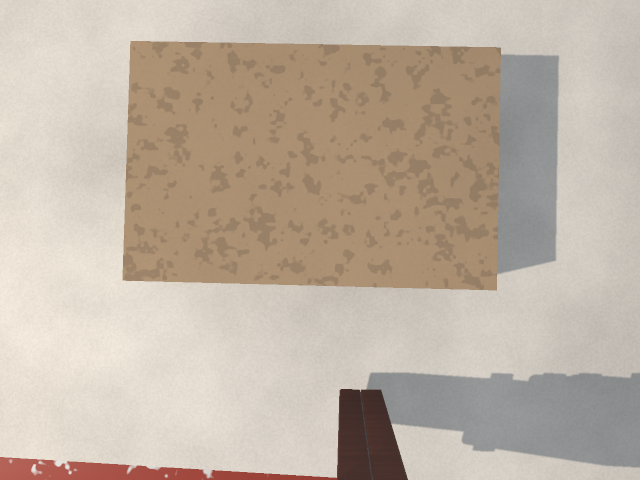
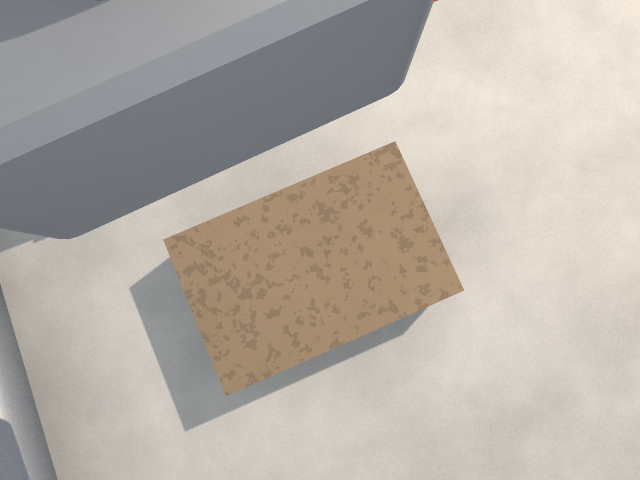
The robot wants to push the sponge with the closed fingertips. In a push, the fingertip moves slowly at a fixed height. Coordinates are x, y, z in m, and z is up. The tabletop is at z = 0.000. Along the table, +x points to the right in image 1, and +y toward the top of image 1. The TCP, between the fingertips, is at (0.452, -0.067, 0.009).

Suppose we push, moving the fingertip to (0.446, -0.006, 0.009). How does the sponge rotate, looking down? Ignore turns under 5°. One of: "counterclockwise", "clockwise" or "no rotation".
counterclockwise

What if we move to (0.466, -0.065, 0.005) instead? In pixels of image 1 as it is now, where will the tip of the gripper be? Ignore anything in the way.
(404, 399)
